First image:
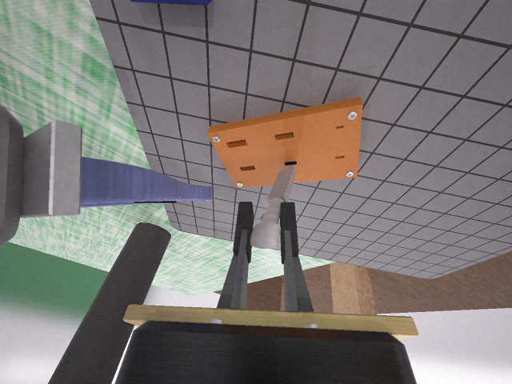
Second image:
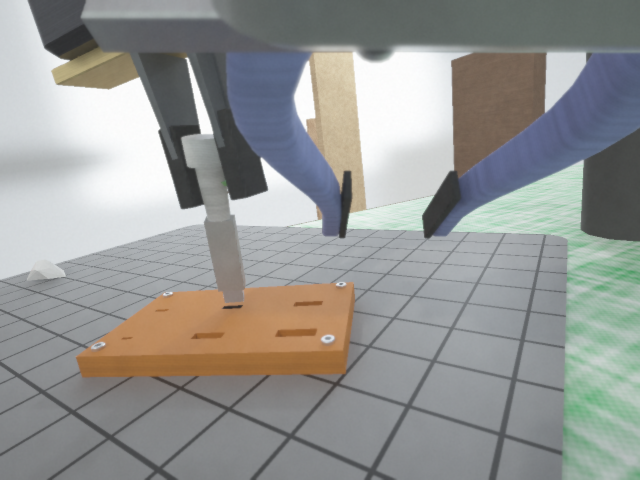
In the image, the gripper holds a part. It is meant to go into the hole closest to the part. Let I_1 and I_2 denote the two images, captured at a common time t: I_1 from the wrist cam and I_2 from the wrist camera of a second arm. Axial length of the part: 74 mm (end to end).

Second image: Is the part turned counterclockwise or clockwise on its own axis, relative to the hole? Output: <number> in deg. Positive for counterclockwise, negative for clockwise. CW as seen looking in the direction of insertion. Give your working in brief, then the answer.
Across its tip, its midline runs from (225, 301) to (244, 299)
Matched to the hole, that would run from (226, 299) to (243, 300)
So it's rolled about 12° counterclockwise
Answer: 12
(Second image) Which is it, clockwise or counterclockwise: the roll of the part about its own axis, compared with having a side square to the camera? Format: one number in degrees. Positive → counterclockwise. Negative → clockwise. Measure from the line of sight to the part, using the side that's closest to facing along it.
-13
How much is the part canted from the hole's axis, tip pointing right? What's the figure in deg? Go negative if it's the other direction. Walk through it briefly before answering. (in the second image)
Tip at (234, 300)
50 mm back along its center line: (215, 198)
If it were straight, that would be at (214, 191)
The difference has a component of 0.1 px left
At about 2.53 px/mm, that's 0.1 / 2.53 = 0.0 mm
Its tail end leans asin(0.0 / 50) = 0° that way
Answer: 0
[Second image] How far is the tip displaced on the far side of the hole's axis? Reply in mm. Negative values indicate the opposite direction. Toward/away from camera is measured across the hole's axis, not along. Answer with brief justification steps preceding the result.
The second image: tip at (234, 300), hole at (232, 307)
The first image: tip at (289, 167), hole at (290, 163)
Let g be the gap along the axis, d the offset away from the second image's camera, and s the offset to the right in the second image
s ≈ 1.6 mm
In the second image it looks 2.7 mm out along the axis: 0.93 g + 0.38 d = 2.7
In the first image it looks -0.5 mm across the axis (right is positive): 0.61 d - 0.79 s = -0.5
Solving: g = 2.4 mm, d = 1.3 mm
Answer: 1.3
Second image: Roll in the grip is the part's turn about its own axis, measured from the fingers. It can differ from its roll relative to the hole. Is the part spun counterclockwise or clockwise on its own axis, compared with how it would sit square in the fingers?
Counterclockwise
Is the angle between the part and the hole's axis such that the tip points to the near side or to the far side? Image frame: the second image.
Far side
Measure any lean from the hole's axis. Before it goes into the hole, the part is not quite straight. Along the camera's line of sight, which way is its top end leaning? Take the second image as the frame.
Toward the camera
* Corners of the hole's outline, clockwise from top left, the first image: (284, 162), (296, 161), (296, 164), (285, 165)
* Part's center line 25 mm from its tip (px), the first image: (282, 186)
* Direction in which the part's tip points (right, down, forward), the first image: [0.31, -0.61, 0.73]
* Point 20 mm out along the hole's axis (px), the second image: (224, 265)
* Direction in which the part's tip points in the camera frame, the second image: [0.04, 0.88, 0.48]
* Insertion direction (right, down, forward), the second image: [0.12, 0.96, 0.25]
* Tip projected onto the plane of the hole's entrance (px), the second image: (235, 305)
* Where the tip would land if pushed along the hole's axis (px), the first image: (289, 165)
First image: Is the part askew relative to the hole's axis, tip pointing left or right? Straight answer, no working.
Right
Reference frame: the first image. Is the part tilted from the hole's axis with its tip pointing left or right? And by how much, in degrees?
9° right
